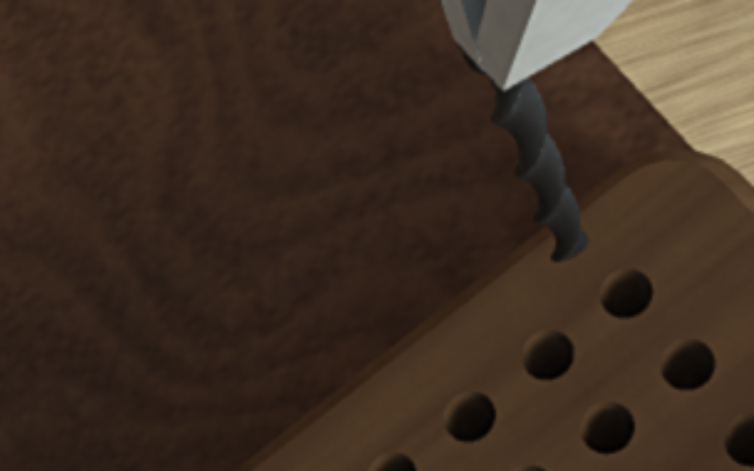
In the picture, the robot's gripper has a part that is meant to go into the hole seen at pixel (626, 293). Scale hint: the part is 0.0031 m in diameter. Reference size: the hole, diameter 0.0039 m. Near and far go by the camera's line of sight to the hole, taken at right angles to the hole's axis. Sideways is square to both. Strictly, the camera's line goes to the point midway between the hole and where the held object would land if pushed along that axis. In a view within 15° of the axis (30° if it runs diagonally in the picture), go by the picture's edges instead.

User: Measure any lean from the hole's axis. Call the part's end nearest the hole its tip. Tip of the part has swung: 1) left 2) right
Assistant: 1
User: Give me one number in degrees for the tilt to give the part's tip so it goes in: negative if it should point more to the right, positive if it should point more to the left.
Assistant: -2°
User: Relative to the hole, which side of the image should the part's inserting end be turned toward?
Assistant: Right
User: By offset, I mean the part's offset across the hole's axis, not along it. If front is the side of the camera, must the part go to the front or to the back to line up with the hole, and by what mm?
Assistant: To the front, 4.2 mm.
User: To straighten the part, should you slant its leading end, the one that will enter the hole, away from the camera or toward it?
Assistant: toward
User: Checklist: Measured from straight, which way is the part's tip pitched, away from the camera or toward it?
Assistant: The tip is pitched 5° away from the camera.
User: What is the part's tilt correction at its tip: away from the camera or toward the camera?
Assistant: The tip needs 5° toward the camera.
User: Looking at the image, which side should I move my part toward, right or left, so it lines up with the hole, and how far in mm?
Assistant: Right, 2.5 mm
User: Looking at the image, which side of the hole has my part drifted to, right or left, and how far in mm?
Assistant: Left, 2.5 mm
